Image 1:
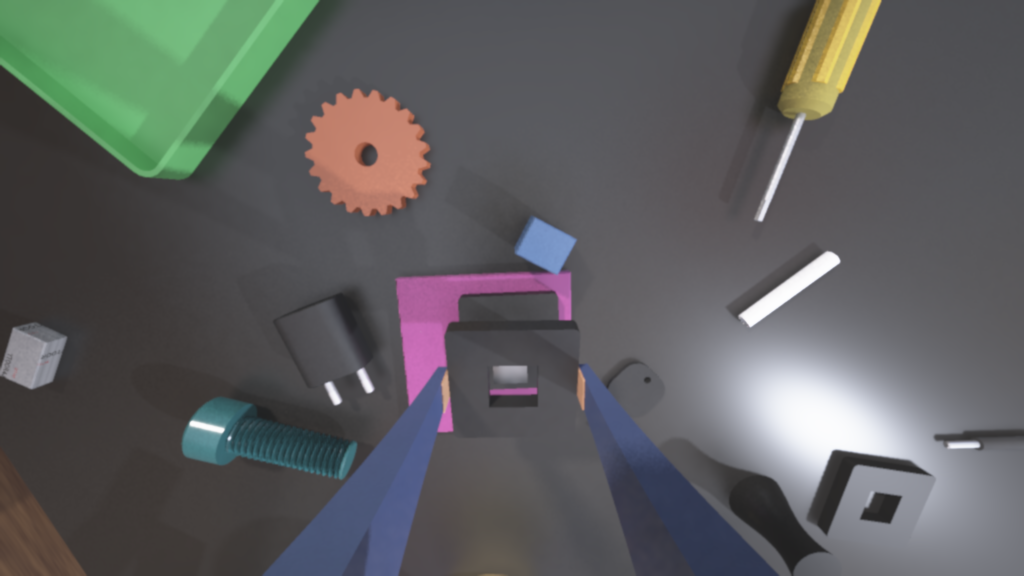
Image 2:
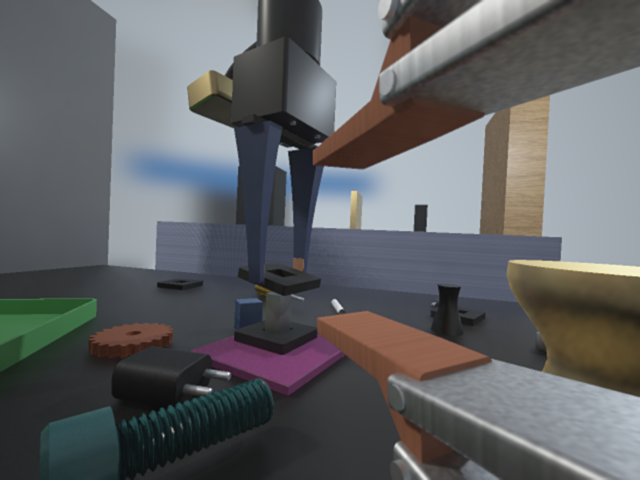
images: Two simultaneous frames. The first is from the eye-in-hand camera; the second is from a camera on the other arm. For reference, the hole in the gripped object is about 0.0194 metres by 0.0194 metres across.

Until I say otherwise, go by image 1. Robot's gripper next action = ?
Swing the gripped object's rear end 10° toward the viewer, pivoting on its leading end. Then push it straight on.
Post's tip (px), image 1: (510, 367)
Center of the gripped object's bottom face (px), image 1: (513, 374)
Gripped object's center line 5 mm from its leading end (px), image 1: (513, 382)
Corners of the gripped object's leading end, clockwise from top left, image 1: (447, 321), (577, 319), (571, 422), (456, 424)
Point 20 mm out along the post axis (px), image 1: (510, 389)
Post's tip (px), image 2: (279, 293)
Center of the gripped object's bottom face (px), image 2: (279, 282)
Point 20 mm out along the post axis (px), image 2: (280, 269)
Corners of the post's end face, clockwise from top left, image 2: (266, 293), (277, 291), (291, 293), (280, 296)
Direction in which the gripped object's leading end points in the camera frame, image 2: [-0.19, 0.97, 0.12]
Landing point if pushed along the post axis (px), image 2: (279, 293)
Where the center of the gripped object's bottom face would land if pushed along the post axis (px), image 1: (513, 365)
